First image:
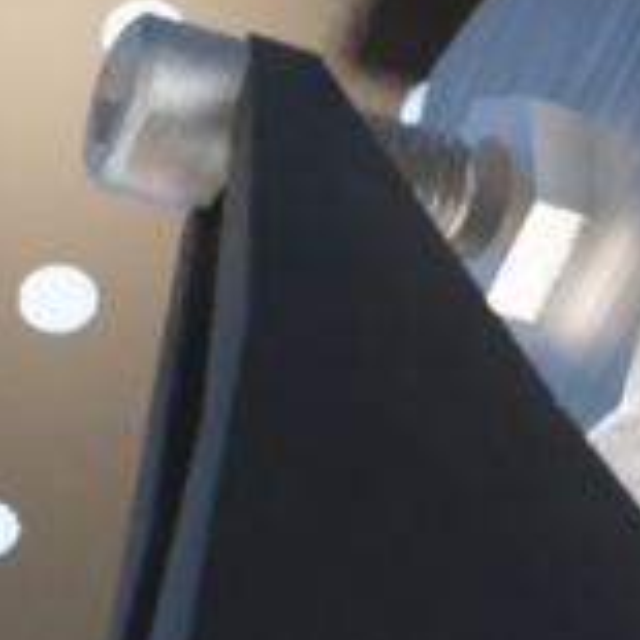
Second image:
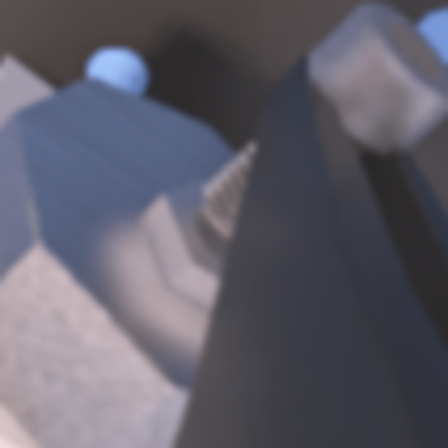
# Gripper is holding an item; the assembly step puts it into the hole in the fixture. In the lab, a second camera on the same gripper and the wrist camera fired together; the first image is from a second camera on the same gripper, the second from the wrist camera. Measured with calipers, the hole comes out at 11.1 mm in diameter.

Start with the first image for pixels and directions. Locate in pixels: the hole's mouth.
(479, 197)

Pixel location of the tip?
(447, 190)

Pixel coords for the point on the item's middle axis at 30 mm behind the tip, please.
(131, 102)

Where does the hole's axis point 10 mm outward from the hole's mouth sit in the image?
(374, 165)

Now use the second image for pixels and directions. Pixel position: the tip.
(231, 214)

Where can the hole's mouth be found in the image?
(230, 240)

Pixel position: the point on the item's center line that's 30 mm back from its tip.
(404, 60)

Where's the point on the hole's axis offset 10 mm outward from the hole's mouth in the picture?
(283, 190)

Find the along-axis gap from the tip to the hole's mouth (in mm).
1.8 mm

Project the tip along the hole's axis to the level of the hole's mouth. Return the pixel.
(222, 223)

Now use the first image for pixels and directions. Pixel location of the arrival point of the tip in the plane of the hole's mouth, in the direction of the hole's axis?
(465, 195)

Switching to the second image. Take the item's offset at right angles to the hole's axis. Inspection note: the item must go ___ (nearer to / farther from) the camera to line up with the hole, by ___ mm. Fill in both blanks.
Nearer to, 1.7 mm

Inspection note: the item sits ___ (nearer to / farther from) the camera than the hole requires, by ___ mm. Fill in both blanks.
Farther from, 1.7 mm

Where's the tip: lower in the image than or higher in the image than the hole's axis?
Higher

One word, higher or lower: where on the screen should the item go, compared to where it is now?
lower

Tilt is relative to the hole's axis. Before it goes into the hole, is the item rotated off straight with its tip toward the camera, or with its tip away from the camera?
It's rotated with its tip away from the camera.

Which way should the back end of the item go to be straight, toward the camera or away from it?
Away from the camera, by 3.3°.

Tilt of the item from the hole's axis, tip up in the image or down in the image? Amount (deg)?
Up, 2.3 degrees

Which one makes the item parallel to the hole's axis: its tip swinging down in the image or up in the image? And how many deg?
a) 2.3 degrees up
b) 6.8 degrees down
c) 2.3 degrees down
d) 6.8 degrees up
c
